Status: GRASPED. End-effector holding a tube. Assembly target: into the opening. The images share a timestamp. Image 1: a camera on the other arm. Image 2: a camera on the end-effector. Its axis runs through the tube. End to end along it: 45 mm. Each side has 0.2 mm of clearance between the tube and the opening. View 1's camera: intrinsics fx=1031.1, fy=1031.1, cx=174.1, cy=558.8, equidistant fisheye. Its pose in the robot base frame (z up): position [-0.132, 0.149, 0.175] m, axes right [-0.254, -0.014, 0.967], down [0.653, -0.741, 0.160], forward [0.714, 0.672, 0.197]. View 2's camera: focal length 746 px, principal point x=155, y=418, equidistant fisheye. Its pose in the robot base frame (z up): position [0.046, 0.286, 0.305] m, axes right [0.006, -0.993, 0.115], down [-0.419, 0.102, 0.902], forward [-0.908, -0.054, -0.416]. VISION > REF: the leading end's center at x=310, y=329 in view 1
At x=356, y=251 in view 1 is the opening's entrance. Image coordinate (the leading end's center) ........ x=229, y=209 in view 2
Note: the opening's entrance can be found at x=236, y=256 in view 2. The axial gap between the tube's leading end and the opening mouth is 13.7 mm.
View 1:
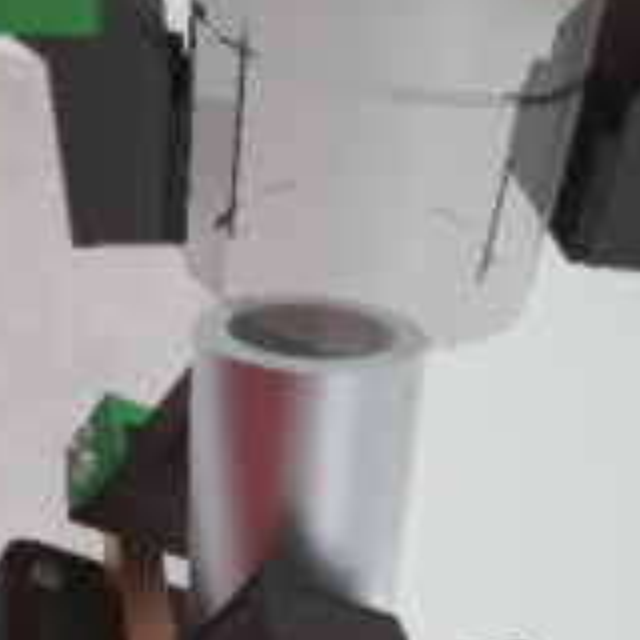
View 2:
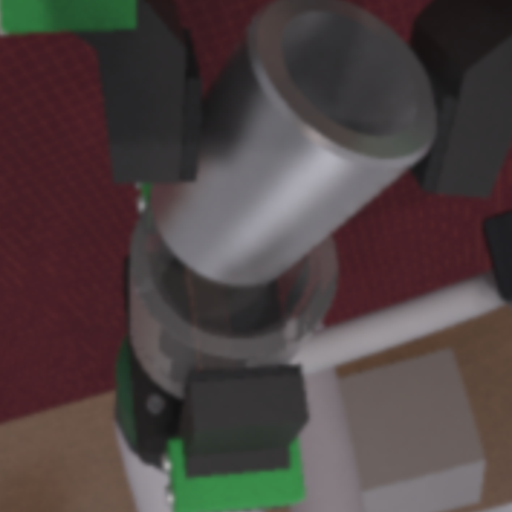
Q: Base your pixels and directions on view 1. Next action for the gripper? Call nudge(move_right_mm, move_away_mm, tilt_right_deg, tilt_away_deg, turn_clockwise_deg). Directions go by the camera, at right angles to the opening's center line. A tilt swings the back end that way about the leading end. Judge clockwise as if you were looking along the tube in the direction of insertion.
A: nudge(4.3, -1.5, -4, 15, 0)
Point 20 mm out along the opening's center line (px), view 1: x=336, y=378
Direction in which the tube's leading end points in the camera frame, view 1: [0.01, -0.85, -0.53]
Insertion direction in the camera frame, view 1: [0.03, -0.67, -0.74]
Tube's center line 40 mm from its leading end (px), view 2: x=334, y=89
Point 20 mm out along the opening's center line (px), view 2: x=250, y=211
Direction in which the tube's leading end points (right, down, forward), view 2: [-0.30, 0.21, 0.93]
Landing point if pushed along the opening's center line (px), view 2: x=221, y=240
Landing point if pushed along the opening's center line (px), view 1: x=323, y=240
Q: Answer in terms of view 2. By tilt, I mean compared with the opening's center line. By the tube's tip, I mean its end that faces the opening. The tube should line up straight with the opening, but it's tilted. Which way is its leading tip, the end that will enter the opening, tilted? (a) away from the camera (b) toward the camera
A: b
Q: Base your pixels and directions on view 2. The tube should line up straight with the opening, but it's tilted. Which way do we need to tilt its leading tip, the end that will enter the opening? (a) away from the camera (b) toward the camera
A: a
